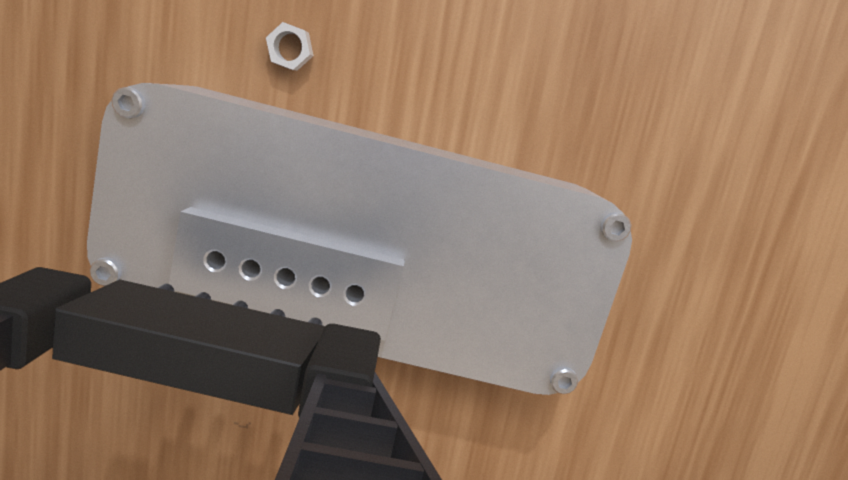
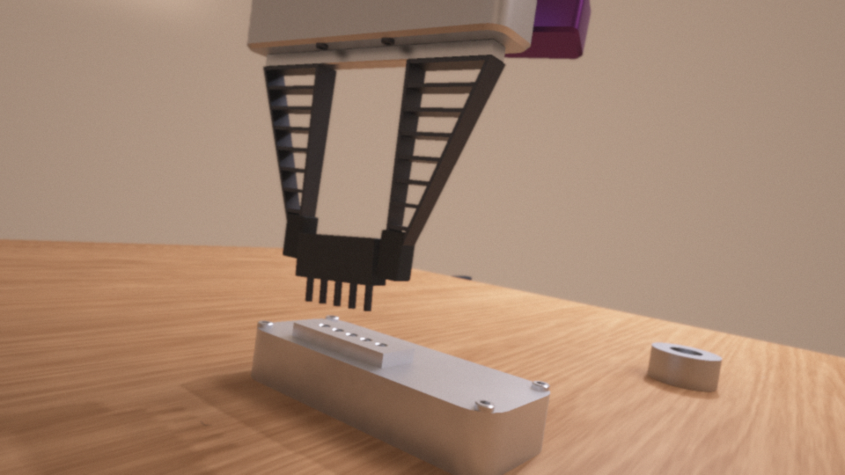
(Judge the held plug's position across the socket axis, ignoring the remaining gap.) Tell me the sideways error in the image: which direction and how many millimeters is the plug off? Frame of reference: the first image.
Left, 7 mm
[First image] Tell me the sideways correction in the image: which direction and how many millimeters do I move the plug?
Right, 7 mm
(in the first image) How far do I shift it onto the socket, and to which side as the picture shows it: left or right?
7 mm to the right
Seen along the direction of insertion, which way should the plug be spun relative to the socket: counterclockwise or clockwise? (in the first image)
It should be spun clockwise.
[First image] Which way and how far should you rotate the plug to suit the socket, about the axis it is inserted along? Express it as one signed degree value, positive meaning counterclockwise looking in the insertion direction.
-3°
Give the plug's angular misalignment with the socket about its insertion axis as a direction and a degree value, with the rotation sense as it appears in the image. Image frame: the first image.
anticlockwise 3 deg
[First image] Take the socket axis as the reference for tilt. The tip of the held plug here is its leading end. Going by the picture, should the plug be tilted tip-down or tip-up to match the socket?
tip-up
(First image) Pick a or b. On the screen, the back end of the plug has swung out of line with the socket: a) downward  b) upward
b
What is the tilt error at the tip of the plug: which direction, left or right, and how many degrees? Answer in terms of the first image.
Right, 5°
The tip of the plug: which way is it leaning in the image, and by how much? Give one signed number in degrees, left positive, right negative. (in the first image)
-5°
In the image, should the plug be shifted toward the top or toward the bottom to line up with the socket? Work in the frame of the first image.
Toward the top
